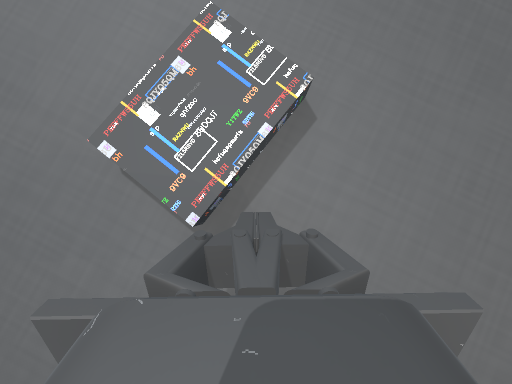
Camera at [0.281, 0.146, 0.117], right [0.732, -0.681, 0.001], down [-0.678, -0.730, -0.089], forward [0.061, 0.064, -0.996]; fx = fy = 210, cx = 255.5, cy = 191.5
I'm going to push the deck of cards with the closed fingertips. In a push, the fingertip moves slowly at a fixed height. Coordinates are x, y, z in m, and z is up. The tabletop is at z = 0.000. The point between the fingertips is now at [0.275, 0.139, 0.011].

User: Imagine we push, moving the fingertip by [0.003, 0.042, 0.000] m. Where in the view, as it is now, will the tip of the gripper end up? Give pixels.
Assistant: [204, 166]

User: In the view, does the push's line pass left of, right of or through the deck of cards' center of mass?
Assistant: Left of it

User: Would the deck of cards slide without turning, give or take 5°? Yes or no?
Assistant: No
